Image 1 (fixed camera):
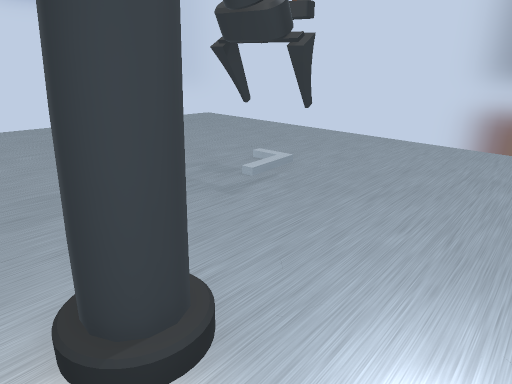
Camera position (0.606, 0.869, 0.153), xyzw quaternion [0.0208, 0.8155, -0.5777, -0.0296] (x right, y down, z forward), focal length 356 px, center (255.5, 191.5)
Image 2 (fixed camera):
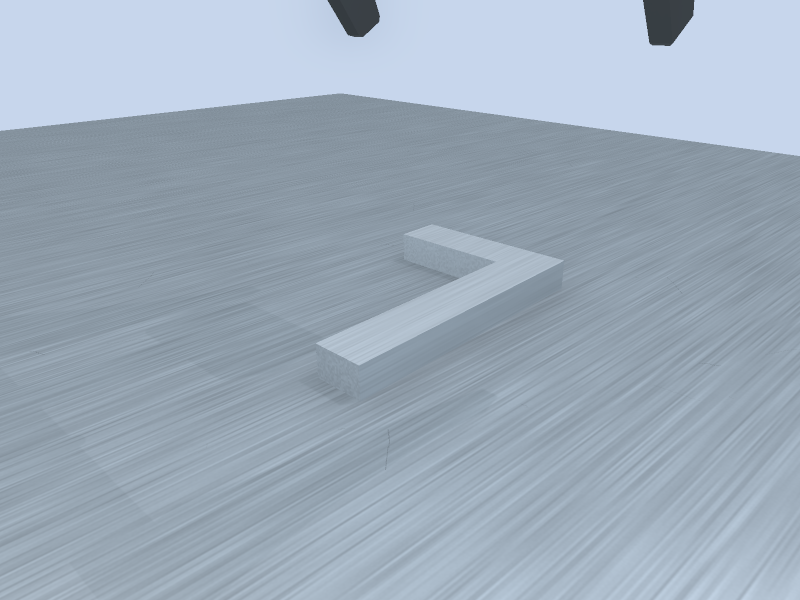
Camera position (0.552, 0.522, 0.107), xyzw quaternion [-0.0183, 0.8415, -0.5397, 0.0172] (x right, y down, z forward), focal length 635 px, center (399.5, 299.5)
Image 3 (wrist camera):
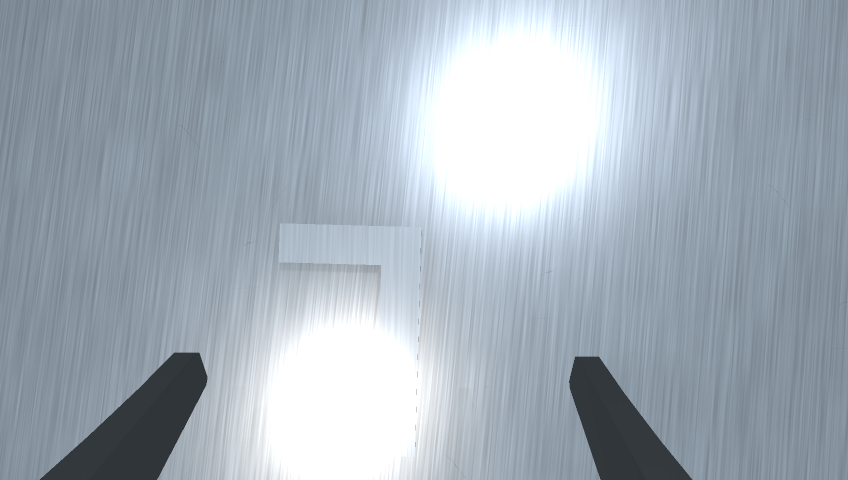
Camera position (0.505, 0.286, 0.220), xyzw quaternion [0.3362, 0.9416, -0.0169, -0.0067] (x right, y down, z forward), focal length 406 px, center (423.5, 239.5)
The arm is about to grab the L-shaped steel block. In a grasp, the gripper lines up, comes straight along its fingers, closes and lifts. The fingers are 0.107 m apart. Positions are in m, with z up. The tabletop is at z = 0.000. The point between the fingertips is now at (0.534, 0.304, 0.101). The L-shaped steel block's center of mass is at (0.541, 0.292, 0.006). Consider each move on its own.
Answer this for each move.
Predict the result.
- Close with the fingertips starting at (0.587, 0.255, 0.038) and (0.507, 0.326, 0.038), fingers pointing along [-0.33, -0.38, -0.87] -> The fingers miss it, and close on air.
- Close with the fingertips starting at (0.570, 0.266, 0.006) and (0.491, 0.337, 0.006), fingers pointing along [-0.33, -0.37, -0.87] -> It's held firmly, and lifts cleanly.
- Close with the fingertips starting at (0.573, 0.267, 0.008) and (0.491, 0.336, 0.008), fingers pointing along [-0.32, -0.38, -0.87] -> It's held firmly, and lifts cleanly.
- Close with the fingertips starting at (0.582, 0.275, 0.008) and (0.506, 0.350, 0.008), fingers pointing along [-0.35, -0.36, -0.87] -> It's held firmly, and lifts cleanly.
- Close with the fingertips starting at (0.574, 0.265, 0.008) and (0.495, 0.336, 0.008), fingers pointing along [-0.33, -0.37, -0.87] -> It's held firmly, and lifts cleanly.
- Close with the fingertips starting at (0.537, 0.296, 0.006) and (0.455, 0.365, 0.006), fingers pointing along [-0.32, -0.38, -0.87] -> A finger hits the L-shaped steel block on the way in.
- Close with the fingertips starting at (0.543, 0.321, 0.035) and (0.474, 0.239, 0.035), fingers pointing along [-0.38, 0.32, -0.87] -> The fingers miss it, and close on air.
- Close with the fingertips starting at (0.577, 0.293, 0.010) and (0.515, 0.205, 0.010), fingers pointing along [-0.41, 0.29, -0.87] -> It's held firmly, and lifts cleanly.
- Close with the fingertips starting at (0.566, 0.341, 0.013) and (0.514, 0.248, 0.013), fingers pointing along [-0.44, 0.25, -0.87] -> A finger hits the L-shaped steel block on the way in.
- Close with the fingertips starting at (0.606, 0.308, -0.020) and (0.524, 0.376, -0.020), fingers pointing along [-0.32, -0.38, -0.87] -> A finger hits the table on the way in.
